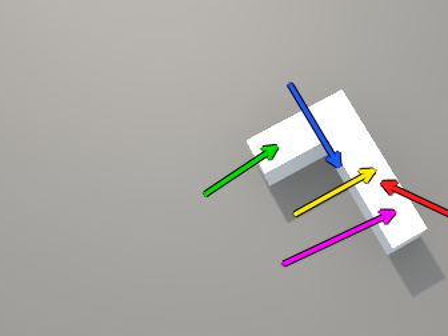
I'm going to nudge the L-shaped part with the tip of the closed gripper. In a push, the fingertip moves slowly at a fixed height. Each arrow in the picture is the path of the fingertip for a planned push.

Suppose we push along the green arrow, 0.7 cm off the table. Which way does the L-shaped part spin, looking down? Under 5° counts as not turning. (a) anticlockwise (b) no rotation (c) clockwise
c
